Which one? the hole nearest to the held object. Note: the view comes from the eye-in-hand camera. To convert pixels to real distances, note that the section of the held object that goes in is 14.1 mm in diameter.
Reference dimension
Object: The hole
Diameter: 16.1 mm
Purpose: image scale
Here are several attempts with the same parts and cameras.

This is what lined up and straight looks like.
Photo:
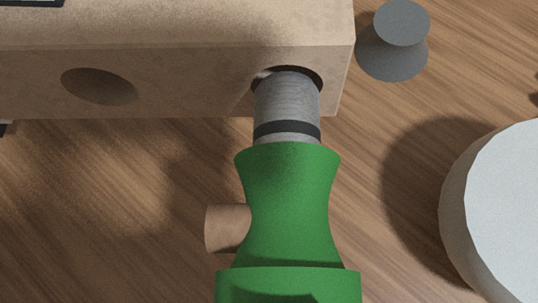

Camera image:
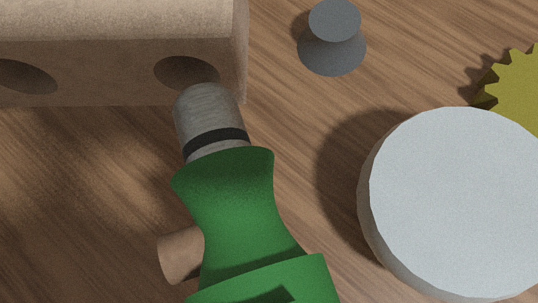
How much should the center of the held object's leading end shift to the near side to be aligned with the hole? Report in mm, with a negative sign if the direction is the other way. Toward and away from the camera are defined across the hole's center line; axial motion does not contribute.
-7.5
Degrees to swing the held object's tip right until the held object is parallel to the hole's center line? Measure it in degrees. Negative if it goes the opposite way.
18
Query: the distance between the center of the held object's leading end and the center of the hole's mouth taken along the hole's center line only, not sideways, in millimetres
10.2 mm

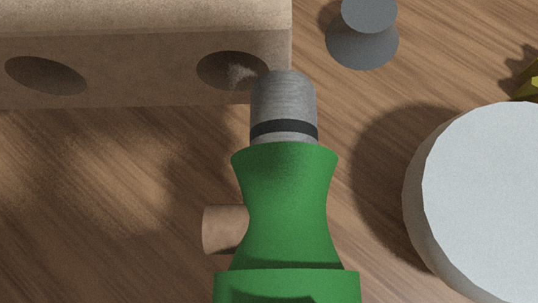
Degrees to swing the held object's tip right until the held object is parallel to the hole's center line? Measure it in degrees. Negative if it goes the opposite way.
0
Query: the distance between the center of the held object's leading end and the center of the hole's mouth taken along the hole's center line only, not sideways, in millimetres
3.0 mm

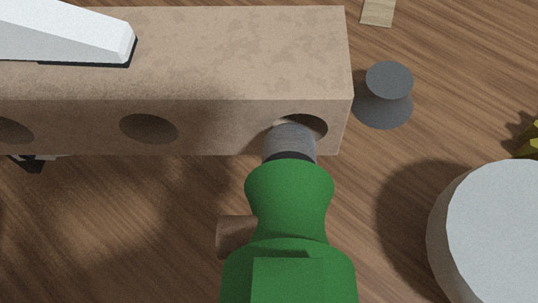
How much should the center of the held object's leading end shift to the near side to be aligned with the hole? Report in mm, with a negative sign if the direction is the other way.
-0.4
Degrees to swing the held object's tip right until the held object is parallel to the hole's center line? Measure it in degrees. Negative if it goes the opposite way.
0
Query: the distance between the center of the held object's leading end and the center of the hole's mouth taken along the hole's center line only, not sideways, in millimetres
3.2 mm

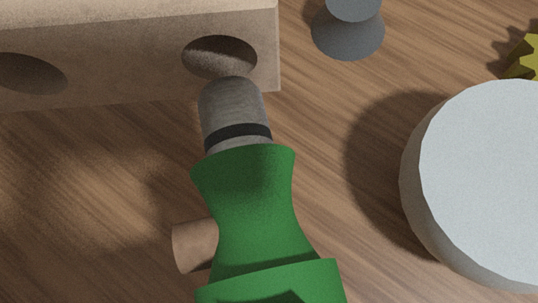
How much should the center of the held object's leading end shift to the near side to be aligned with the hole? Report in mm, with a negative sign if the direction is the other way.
4.2
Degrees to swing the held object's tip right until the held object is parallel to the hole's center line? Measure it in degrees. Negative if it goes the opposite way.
9
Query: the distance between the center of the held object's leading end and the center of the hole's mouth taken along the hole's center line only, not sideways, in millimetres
5.3 mm

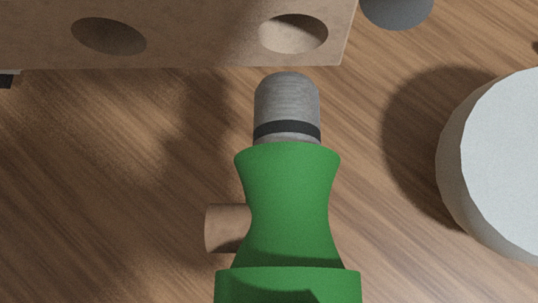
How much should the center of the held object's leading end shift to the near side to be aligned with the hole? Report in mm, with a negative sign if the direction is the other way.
1.0
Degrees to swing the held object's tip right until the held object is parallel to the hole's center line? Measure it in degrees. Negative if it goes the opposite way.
0
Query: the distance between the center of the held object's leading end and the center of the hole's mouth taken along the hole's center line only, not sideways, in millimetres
12.0 mm

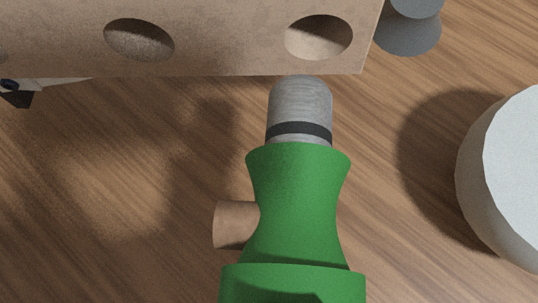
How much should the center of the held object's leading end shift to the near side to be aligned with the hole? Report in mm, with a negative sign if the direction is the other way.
1.1
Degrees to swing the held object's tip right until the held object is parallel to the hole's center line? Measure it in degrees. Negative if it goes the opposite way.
-3
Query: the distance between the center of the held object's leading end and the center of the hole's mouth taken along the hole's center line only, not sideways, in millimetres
12.6 mm

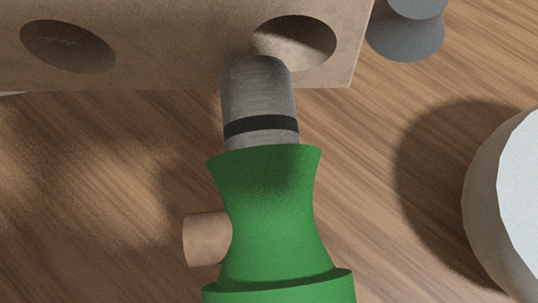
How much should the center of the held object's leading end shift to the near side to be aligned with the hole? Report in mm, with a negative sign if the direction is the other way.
5.5
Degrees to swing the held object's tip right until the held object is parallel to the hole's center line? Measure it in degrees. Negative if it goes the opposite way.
7
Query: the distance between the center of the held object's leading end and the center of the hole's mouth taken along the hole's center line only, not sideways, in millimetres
1.4 mm
